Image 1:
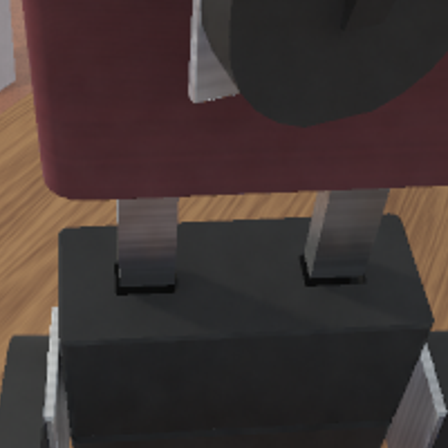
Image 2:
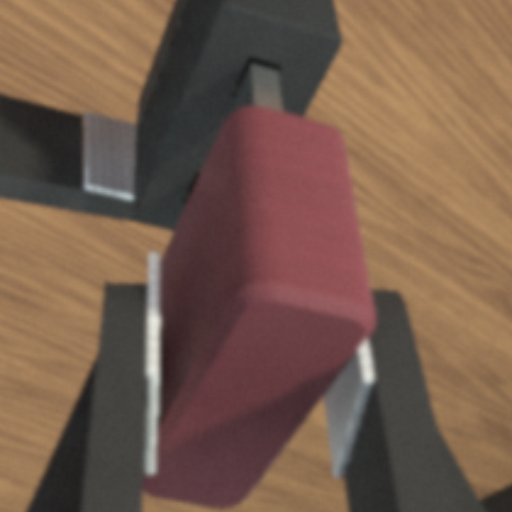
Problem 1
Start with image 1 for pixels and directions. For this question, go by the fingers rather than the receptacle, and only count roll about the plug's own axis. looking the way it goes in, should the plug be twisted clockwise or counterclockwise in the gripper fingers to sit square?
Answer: counterclockwise
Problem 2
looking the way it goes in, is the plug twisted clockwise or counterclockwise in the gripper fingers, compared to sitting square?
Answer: clockwise
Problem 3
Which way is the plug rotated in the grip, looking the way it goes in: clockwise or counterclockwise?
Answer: clockwise
